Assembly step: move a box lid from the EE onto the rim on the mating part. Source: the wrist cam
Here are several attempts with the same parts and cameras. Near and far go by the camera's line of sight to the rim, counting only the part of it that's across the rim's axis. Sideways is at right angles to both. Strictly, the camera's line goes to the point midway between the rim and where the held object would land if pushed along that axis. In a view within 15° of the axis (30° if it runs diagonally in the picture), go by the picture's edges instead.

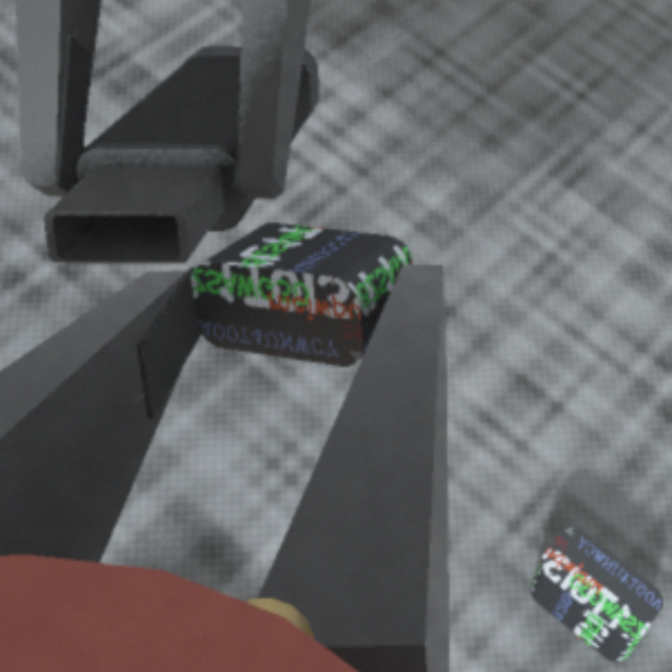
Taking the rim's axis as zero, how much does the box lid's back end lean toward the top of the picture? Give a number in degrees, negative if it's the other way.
-1
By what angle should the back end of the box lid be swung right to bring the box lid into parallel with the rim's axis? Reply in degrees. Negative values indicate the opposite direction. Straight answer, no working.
21
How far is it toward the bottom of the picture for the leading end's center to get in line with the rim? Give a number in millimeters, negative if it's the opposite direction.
-2.7
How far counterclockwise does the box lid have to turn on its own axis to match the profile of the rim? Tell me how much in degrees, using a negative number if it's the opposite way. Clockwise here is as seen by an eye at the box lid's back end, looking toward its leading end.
-2

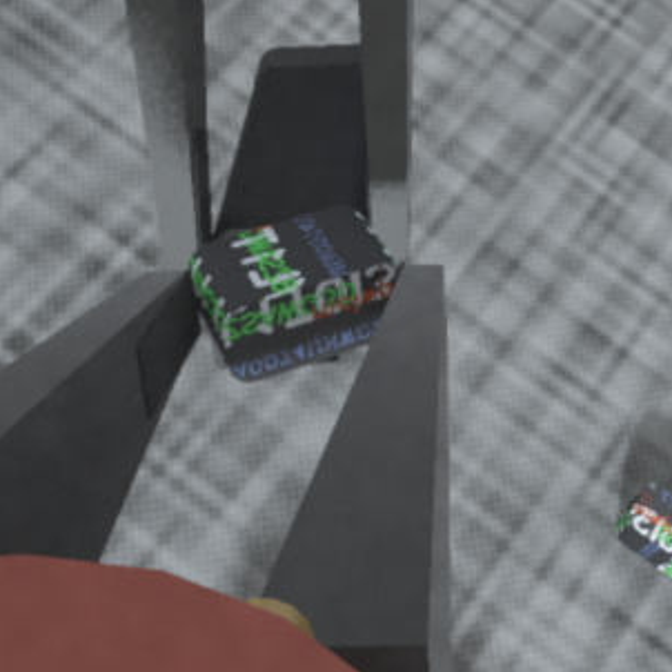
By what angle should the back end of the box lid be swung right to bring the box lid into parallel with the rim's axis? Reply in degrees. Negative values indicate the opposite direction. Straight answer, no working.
-25
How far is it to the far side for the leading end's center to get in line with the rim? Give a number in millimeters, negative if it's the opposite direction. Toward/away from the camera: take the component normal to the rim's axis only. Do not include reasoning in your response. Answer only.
20.2
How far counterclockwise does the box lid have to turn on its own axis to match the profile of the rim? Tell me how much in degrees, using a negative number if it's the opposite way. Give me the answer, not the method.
0

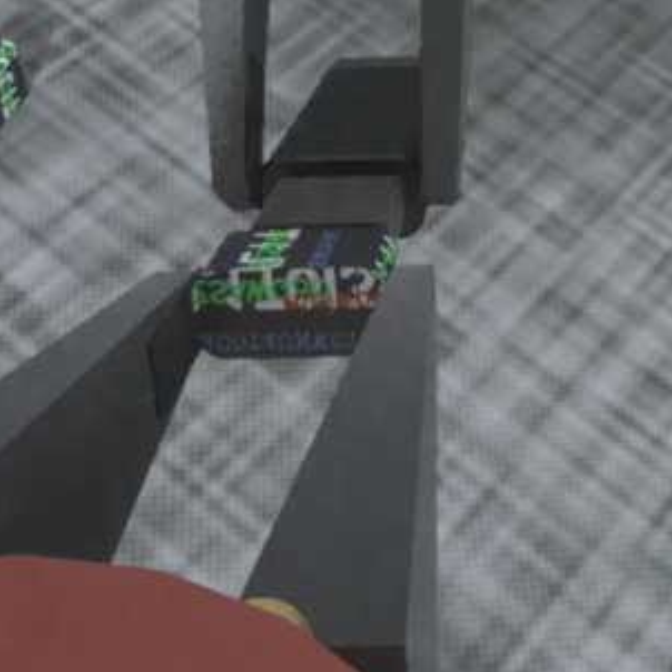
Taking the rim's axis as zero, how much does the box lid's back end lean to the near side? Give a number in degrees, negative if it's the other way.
0
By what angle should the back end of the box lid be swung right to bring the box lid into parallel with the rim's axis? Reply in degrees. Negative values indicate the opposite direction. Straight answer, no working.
0
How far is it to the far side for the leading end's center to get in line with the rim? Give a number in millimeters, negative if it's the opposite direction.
0.0
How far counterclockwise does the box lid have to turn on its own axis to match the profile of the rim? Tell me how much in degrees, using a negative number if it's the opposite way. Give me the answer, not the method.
0

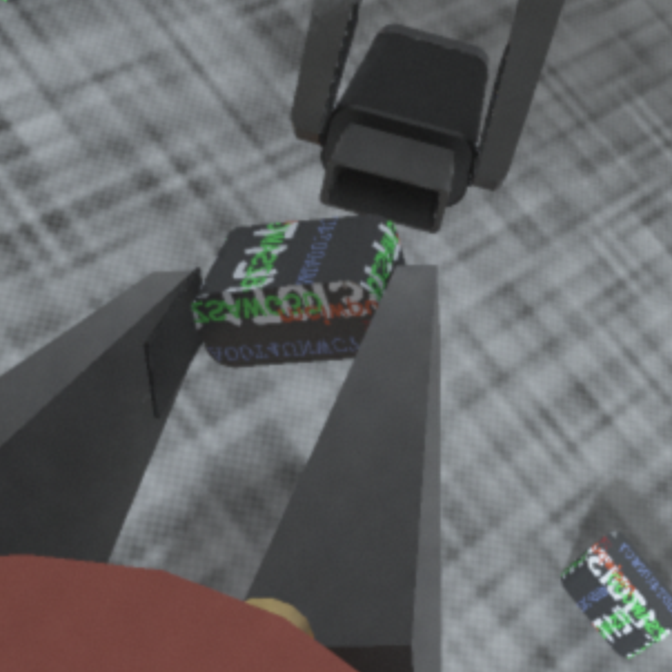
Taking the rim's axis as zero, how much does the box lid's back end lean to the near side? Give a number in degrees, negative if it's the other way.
-15
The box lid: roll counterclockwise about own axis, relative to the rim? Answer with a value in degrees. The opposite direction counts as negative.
25
